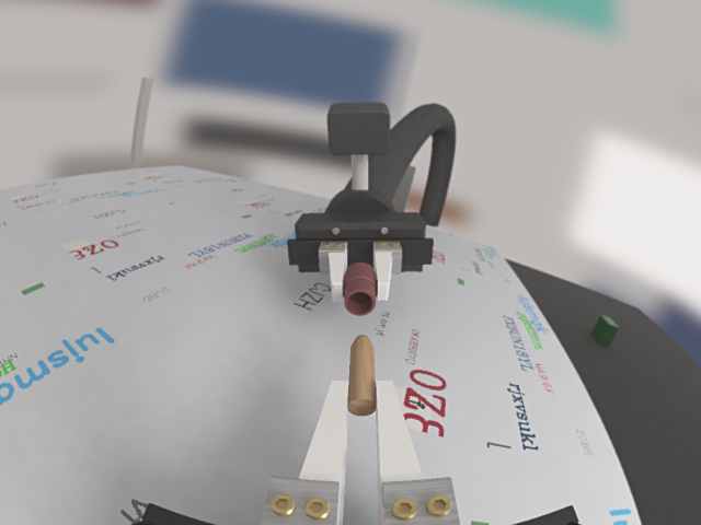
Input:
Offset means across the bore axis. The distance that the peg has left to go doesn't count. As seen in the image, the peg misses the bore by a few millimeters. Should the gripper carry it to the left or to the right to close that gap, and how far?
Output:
To the left, 1.1 mm

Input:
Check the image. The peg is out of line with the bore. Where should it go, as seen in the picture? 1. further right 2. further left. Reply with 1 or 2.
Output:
2

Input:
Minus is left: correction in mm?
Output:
-1.1 mm

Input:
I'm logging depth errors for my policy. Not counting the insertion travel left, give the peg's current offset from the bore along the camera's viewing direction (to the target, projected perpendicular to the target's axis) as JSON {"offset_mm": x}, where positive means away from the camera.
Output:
{"offset_mm": 2.5}

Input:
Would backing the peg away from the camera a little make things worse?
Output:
Yes
